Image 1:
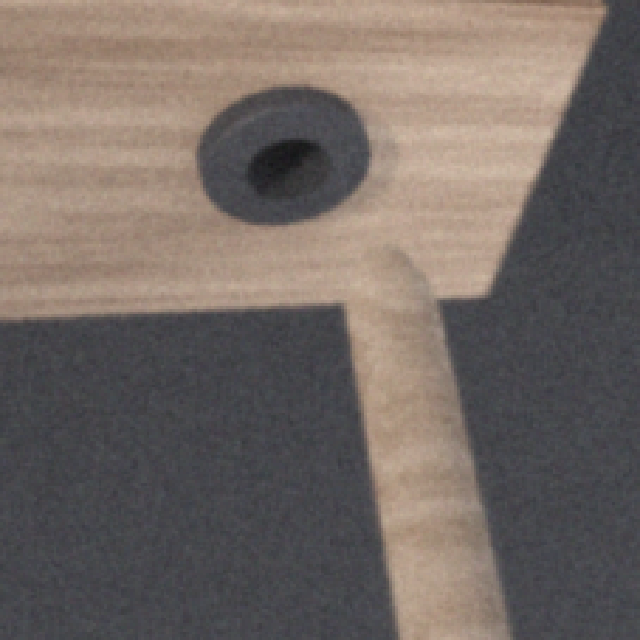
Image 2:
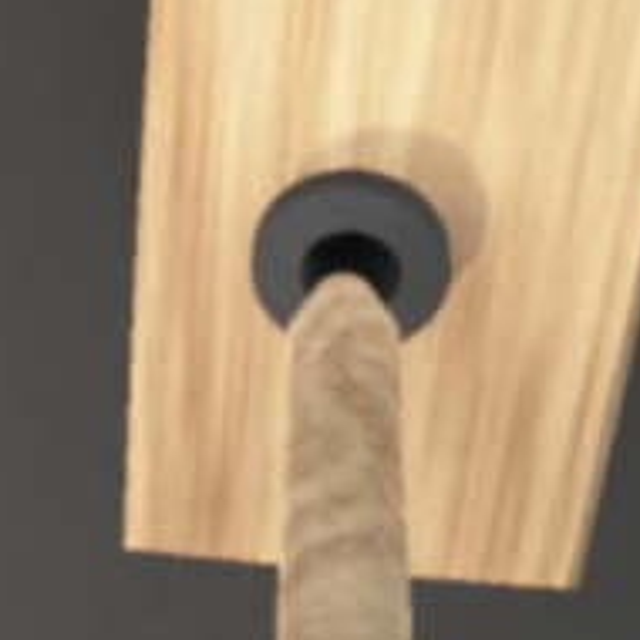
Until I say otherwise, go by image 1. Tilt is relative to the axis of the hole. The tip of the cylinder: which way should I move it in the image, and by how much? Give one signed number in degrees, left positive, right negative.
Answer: 6°

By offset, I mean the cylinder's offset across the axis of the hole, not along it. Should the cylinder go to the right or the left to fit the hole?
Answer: It should go to the left.

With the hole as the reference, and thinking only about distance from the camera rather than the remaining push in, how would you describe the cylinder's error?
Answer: Further from the camera than the target
